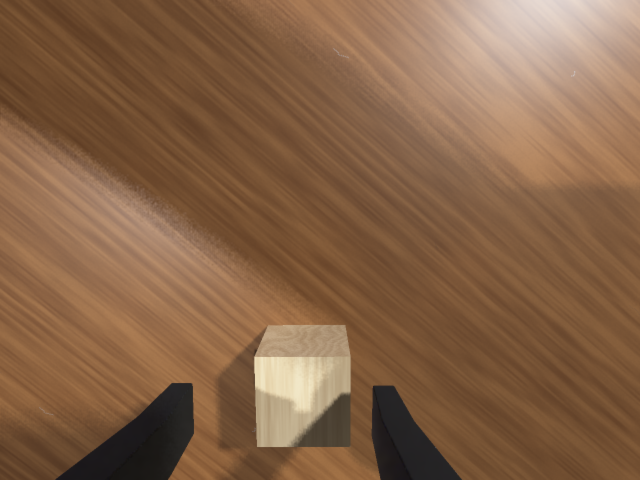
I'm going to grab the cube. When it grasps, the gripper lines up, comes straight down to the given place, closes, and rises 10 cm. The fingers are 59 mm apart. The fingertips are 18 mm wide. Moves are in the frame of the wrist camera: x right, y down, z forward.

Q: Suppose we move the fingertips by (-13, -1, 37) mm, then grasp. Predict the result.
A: A finger hits the cube on the way in.

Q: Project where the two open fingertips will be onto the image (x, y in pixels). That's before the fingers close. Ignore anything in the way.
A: (192, 368) and (330, 370)

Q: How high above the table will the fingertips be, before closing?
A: 13 mm
